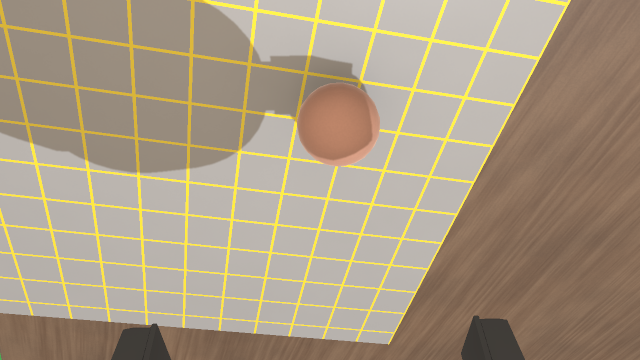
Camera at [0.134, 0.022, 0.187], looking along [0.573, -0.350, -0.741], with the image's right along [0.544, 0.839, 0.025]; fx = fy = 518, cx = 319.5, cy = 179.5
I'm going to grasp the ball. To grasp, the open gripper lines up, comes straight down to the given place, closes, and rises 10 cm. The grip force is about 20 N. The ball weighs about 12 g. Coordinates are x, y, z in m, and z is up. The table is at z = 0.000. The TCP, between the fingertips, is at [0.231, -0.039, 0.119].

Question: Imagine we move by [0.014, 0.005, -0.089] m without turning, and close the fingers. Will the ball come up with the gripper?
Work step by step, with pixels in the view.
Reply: Open fingertips: [245, 144] and [437, 140]
Their height above the table: 0.030 m
Way in: clear.
The fingers overlap it by 0.004 m from their tips.
They meet a corner or a slope.
That's too steep for friction to hold.
Answer: No.
